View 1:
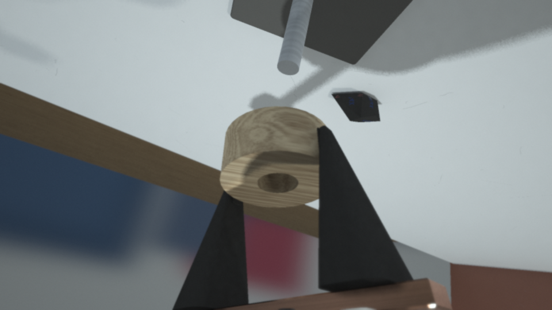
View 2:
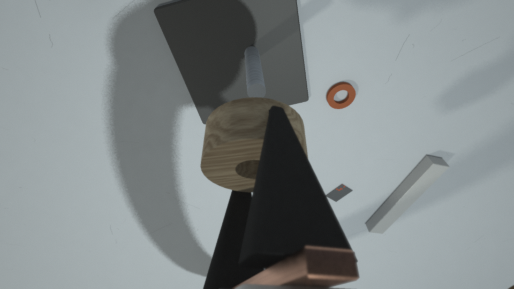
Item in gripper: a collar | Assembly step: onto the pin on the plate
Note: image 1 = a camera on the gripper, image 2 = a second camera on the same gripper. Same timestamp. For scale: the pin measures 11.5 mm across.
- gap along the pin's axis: 4.09 cm
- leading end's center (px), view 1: x=277, y=142
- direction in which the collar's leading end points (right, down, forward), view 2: [0.00, -0.82, 0.57]

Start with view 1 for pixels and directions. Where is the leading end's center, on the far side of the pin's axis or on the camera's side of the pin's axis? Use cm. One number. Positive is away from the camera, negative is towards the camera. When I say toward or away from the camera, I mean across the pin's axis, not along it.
+0.21

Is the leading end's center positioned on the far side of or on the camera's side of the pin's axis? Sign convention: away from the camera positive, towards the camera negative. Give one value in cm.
+0.21

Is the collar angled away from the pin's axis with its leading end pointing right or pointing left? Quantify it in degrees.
left, 10°
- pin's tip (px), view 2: x=256, y=92
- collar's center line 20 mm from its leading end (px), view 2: x=254, y=166
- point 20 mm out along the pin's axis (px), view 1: x=280, y=100

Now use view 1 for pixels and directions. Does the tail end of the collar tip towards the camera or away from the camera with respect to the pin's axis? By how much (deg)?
towards, 13°

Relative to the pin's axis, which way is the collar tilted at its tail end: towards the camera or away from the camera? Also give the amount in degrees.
towards, 13°
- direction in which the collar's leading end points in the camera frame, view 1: [0.00, -0.82, 0.57]
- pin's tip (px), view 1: x=288, y=68
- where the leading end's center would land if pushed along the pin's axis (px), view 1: x=292, y=71
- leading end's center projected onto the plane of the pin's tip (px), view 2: x=251, y=91
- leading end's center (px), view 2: x=254, y=131
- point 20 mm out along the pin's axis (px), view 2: x=258, y=109

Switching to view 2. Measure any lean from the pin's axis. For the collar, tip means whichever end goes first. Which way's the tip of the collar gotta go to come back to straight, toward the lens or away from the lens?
Away

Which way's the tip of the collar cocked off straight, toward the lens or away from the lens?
Toward
